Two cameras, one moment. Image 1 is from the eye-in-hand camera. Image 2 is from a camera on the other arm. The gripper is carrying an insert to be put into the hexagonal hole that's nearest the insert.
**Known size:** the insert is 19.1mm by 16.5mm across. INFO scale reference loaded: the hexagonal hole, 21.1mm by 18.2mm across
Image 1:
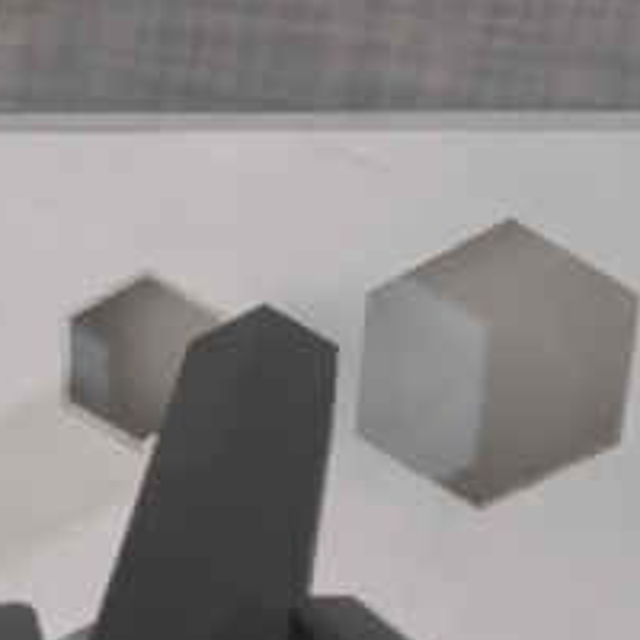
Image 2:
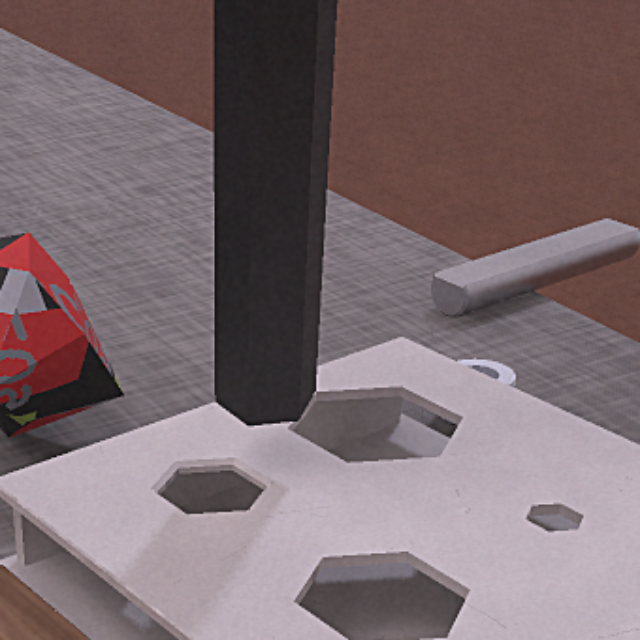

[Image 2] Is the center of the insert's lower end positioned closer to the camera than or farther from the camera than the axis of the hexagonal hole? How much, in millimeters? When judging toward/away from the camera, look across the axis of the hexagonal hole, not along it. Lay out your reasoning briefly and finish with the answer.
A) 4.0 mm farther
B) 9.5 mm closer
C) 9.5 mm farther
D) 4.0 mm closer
Image 2: tip at (265, 399), hexagonal hole at (211, 485)
Image 1: tip at (262, 380), hexagonal hole at (143, 362)
Let g be the gap along the axis, d the offset away from image 2's camera, and s the offset to the right in image 2
s ≈ 9.7 mm
In image 2 it looks 16.2 mm out along the axis: 0.87 g + 0.5 d - 0.01 s = 16.2
In image 1 it looks 1.6 mm out along the axis: 0.23 g - 0.77 d + 0.6 s = 1.6
Solving: g = 13.3 mm, d = 9.5 mm
So: C
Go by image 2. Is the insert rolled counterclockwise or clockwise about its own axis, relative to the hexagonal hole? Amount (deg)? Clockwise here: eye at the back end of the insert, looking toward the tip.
Counterclockwise, 1°
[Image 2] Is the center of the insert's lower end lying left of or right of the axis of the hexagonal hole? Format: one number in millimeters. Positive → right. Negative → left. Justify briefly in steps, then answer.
Tip at (265, 399), hexagonal hole at (211, 485)
Gap along the axis ≈ 13.3 mm
Pushed straight in, it lands at (263, 461)
Its miss has a component of 51.2 px right
Scale that way ≈ 5.26 px/mm
Offset = 51.2 / 5.26 = 9.7 mm
So: 9.7
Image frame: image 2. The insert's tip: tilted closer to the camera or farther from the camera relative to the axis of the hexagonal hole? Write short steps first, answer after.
If it were straight, the insert would be seen about 64° from end-on
It's seen about 53° from end-on
Its back end leans 64 - 53 = 11° closer to the camera, so its tip points farther from the camera
So: Farther
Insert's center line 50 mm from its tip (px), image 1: (215, 582)
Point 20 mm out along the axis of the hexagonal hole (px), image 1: (141, 403)
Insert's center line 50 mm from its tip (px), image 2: (271, 154)
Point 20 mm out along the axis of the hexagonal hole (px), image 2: (212, 389)
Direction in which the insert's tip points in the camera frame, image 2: [0.07, 0.72, 0.69]
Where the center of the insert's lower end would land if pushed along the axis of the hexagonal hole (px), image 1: (256, 354)
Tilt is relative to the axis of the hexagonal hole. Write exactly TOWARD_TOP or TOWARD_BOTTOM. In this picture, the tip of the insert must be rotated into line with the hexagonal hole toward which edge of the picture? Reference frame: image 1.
TOWARD_BOTTOM
